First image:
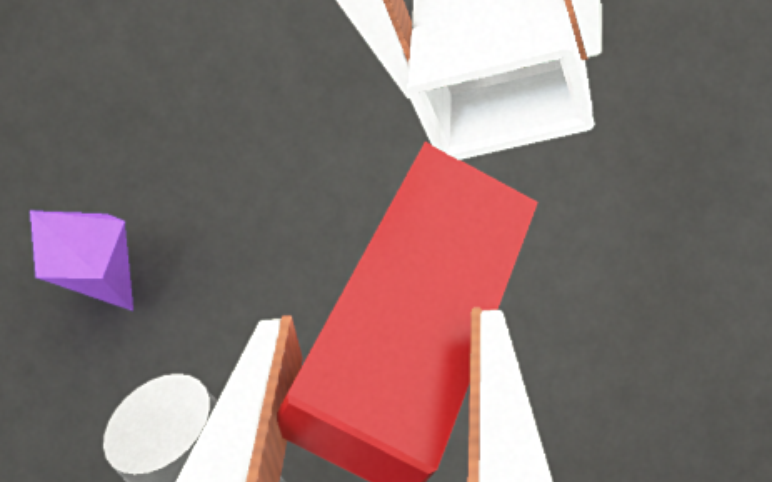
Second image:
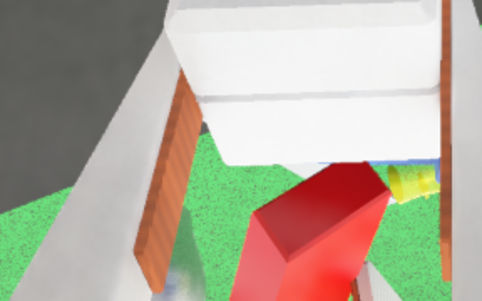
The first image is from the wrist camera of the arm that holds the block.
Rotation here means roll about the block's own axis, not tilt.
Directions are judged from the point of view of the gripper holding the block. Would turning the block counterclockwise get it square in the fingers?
Yes

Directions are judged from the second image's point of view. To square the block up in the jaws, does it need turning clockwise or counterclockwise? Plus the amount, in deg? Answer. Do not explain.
Clockwise, 27°

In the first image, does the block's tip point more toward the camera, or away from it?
Away
